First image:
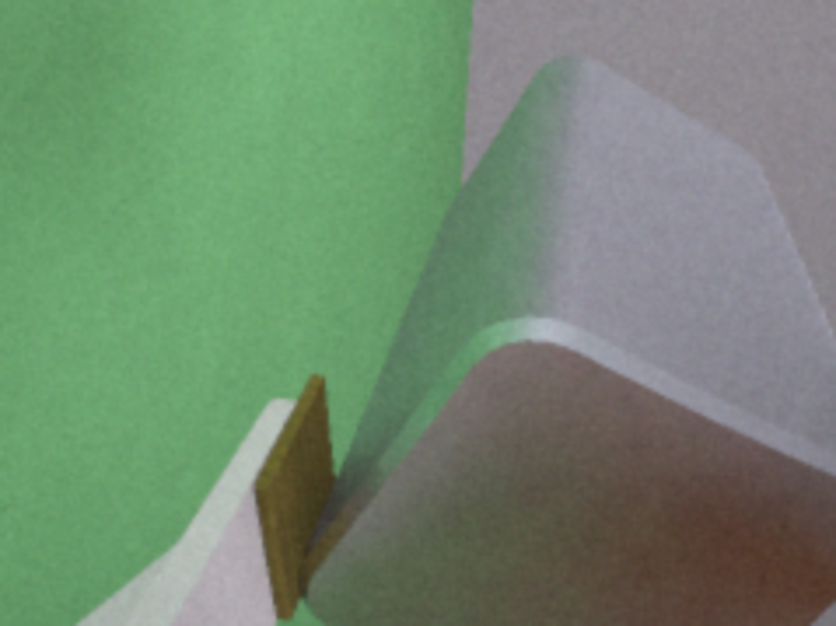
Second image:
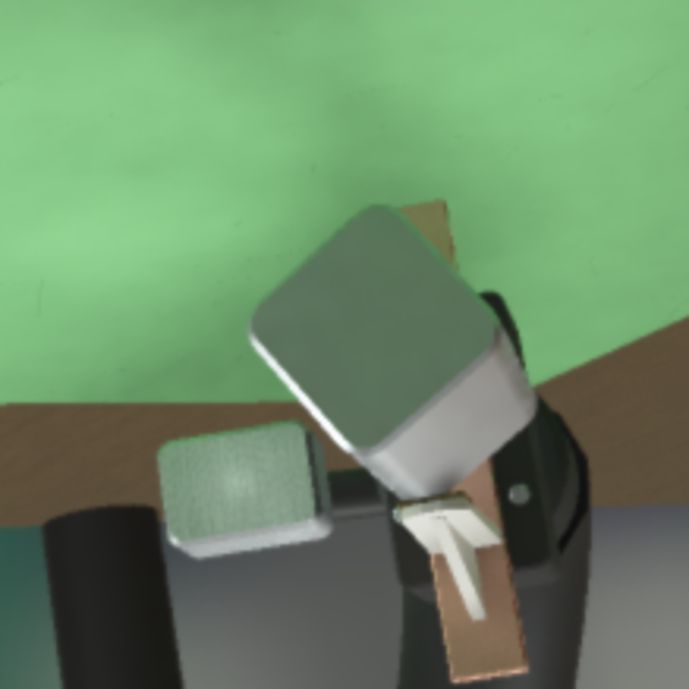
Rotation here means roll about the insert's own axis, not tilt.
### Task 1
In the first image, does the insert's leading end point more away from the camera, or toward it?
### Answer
Away
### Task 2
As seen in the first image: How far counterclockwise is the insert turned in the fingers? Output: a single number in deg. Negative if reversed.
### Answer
-31
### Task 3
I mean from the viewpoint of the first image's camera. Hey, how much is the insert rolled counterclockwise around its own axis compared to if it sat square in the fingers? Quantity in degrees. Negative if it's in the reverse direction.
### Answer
-31
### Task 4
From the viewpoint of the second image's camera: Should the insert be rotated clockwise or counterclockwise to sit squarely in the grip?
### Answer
Clockwise
